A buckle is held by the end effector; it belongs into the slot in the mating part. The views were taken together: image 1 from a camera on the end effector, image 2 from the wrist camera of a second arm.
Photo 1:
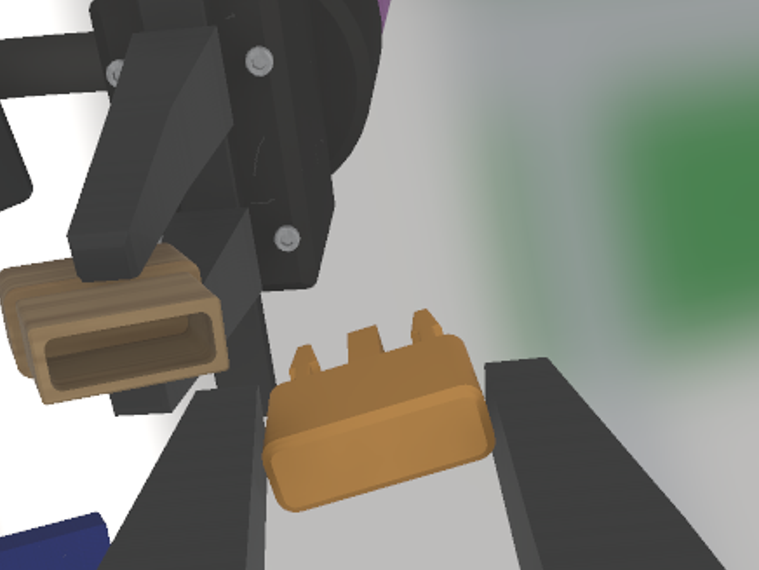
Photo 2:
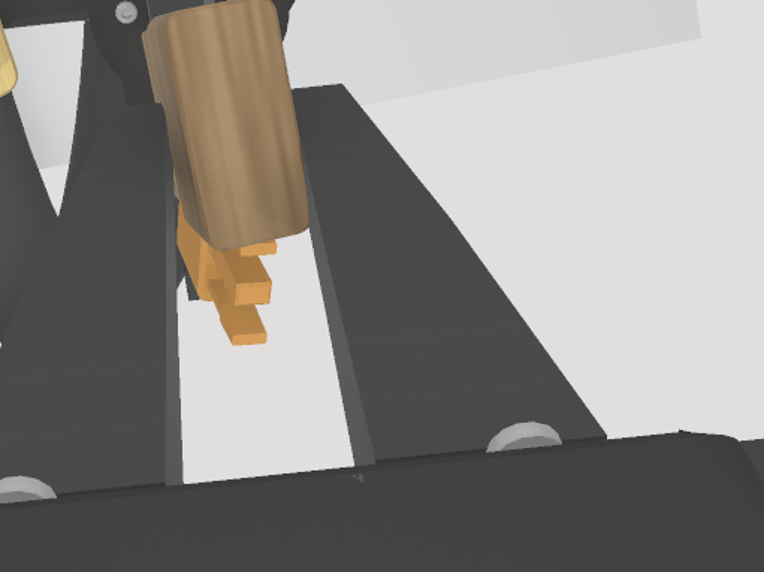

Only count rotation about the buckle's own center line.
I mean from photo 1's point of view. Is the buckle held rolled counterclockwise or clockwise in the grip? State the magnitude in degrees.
11.7° counterclockwise
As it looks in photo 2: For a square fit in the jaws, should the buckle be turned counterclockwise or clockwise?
Counterclockwise
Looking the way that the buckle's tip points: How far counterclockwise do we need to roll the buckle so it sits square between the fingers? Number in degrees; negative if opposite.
-11.7
